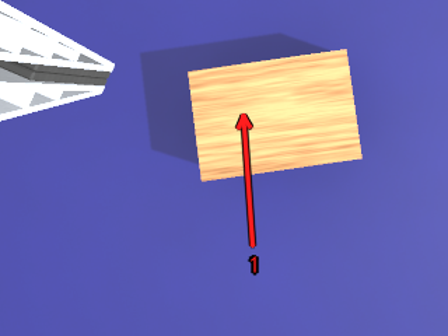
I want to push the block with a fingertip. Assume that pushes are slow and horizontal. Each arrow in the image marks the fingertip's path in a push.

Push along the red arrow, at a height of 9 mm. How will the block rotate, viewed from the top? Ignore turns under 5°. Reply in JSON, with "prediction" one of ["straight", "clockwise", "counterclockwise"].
{"prediction": "clockwise"}
